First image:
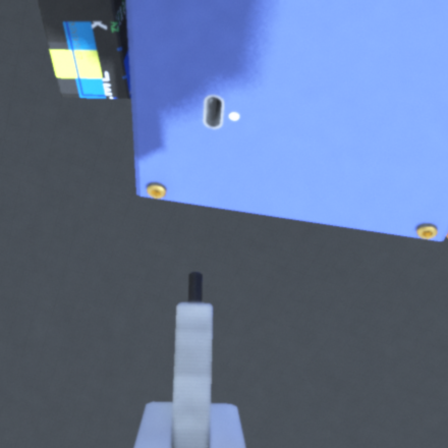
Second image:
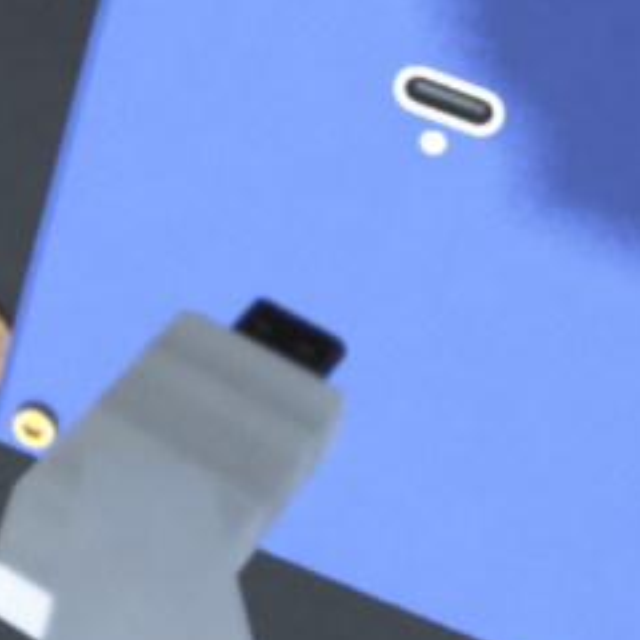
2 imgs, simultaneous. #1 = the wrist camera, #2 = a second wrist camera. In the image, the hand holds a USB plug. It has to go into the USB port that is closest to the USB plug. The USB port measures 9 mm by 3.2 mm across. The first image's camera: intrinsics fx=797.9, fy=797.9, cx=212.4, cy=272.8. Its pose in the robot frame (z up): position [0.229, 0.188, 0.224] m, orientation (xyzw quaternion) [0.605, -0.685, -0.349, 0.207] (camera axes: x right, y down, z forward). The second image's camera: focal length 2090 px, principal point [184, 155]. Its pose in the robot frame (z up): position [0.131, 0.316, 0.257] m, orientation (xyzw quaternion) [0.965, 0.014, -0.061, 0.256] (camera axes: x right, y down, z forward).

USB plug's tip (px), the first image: [195, 279]
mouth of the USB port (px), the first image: [213, 112]
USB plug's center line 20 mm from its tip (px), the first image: [192, 383]
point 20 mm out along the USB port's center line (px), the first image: [198, 185]
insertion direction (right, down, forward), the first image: [0.15, -0.83, 0.53]
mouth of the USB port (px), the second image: [448, 100]
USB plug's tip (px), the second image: [300, 327]
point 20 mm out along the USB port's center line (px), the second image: [404, 199]
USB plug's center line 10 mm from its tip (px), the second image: [238, 399]
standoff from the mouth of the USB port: 39 mm
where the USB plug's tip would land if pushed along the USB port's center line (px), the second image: [404, 111]
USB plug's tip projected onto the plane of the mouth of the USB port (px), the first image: [225, 125]

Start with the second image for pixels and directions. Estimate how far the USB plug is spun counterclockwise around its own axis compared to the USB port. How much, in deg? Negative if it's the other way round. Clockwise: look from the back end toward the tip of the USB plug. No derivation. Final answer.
0.0

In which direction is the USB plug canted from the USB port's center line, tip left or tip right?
right

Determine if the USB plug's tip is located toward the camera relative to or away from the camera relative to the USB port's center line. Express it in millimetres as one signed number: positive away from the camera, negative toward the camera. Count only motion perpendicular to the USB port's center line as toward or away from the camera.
3

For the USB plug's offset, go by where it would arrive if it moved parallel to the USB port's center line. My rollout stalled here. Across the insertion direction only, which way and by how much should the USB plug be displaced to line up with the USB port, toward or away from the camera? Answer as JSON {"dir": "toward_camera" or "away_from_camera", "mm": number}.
{"dir": "toward_camera", "mm": 3}

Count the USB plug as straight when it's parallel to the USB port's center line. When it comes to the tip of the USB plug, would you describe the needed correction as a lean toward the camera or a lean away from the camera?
Away
